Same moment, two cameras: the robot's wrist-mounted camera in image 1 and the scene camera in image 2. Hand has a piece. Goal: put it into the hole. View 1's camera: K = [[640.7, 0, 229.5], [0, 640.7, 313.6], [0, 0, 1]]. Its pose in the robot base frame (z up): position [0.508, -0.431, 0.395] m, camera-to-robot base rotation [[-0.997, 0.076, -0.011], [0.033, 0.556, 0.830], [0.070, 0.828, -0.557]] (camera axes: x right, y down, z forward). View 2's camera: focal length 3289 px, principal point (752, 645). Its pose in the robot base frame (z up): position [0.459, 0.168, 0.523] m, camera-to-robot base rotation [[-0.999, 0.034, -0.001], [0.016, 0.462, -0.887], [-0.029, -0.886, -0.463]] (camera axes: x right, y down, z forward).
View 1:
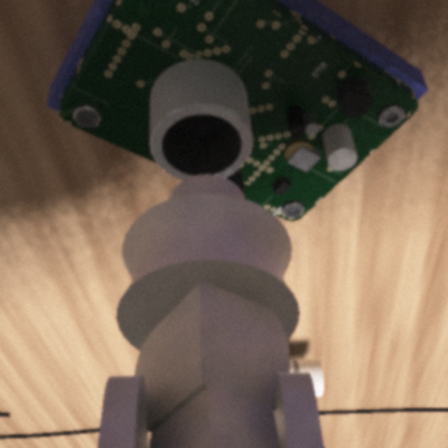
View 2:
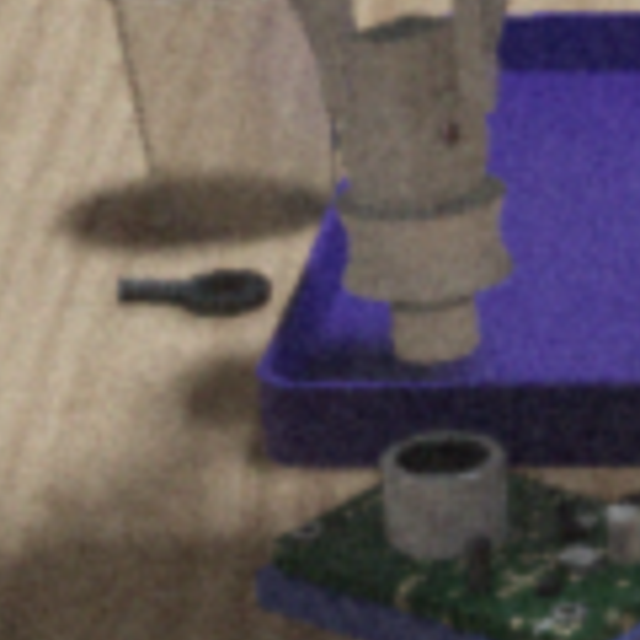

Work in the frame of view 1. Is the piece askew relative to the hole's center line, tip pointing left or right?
right
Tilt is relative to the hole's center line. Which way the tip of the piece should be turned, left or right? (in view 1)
It should be turned to the left.
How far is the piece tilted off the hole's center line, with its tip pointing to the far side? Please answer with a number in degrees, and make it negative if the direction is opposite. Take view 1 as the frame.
3
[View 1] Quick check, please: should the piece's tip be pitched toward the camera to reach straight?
Yes
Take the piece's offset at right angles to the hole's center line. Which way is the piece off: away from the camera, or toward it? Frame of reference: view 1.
toward
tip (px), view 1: (206, 203)
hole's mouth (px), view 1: (201, 146)
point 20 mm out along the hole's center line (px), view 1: (206, 220)
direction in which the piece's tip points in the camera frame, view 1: [-0.03, -0.80, 0.60]
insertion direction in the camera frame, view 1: [-0.07, -0.83, 0.56]
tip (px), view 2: (437, 347)
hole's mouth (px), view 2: (442, 456)
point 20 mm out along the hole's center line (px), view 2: (433, 346)
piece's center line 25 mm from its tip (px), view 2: (421, 203)
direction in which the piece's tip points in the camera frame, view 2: [0.07, 0.91, 0.42]
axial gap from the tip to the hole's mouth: 18.5 mm
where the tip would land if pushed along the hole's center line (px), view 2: (445, 449)
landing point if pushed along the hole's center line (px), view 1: (202, 135)
